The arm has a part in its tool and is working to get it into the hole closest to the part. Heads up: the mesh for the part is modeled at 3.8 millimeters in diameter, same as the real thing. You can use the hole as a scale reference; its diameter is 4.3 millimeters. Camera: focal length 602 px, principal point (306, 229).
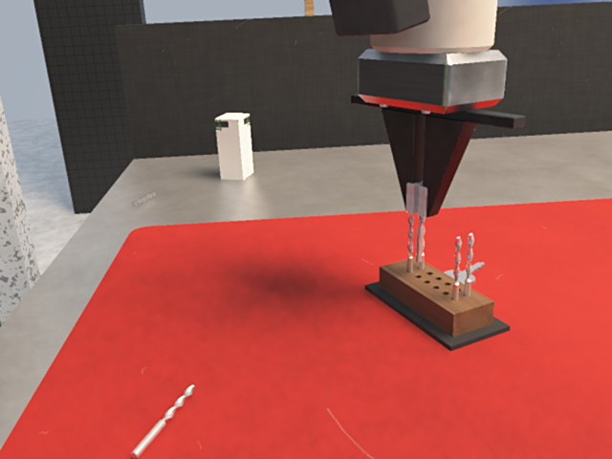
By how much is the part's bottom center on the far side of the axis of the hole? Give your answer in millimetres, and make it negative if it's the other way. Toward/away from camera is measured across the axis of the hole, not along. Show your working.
Bottom at (418, 261), hole at (418, 276)
Gap along the axis ≈ 10.3 mm
Pushed straight in, it lands at (418, 276)
Its miss has a component of 0.4 px further from the camera
Scale that way ≈ 0.66 px/mm
Offset = 0.4 / 0.66 = 0.6 mm
So: 0.6

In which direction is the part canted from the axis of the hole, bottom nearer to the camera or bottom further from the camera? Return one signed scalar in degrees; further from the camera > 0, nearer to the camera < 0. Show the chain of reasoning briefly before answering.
If it were straight, the part would be seen about 66° from end-on
It's seen about 75° from end-on
Its upper end leans 75 - 66 = 9° further from the camera, so its bottom points nearer to the camera
So: -9

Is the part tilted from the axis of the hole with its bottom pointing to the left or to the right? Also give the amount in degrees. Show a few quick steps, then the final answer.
Bottom at (418, 261)
20 mm back along its center line: (420, 232)
If it were straight, that would be at (419, 233)
The difference has a component of 0.9 px to the right
At about 1.58 px/mm, that's 0.9 / 1.58 = 0.6 mm
Its upper end leans asin(0.6 / 20) = 2° that way, so its bottom points to the left
So: left, 2°
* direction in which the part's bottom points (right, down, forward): [-0.01, 0.98, 0.22]
